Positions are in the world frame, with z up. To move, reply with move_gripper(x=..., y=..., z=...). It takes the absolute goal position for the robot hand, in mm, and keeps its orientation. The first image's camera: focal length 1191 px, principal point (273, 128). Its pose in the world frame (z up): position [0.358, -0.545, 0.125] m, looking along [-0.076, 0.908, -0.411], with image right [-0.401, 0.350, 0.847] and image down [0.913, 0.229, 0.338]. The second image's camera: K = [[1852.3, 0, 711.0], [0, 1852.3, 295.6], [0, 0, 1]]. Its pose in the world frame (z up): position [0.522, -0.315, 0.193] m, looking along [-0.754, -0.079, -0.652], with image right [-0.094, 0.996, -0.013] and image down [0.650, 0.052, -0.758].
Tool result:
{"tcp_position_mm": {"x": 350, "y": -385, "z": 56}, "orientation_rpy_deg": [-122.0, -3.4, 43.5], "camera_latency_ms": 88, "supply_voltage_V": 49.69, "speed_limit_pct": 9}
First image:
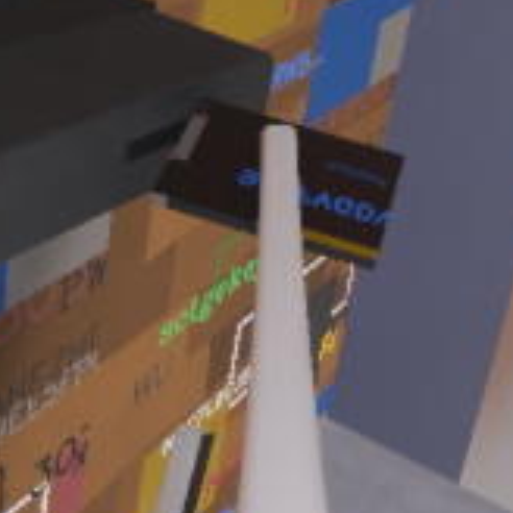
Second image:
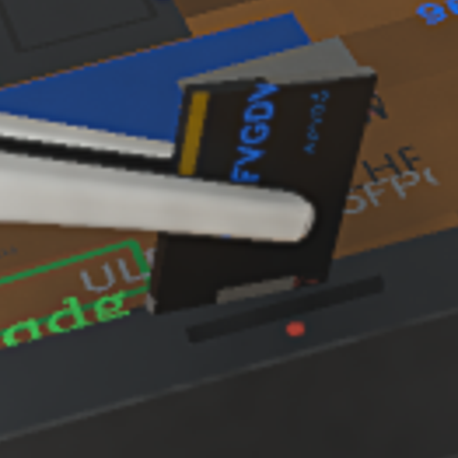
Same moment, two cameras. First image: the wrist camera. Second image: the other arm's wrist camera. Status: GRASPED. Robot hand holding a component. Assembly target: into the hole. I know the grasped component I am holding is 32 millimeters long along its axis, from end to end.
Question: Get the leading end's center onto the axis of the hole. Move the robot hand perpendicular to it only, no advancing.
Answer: move_gripper(x=348, y=-380, z=56)
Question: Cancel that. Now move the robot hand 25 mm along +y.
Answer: move_gripper(x=350, y=-360, z=56)
